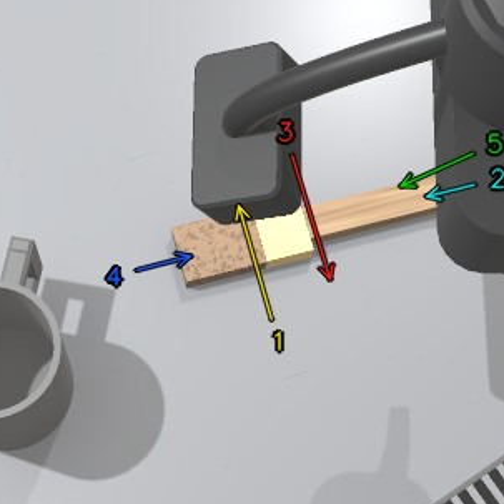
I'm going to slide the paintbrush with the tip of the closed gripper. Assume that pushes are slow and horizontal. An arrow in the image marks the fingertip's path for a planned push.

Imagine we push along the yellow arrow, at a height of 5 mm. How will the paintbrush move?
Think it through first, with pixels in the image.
The push goes from (271, 319) to (238, 206).
In the image, it goes mostly up.
The center of mass is at (299, 227).
The push's line passes left of the center of mass.
Pushing up, left of the center of mass, turns it clockwise.
Answer: It slides, and turns clockwise by about 30° (seen from above).
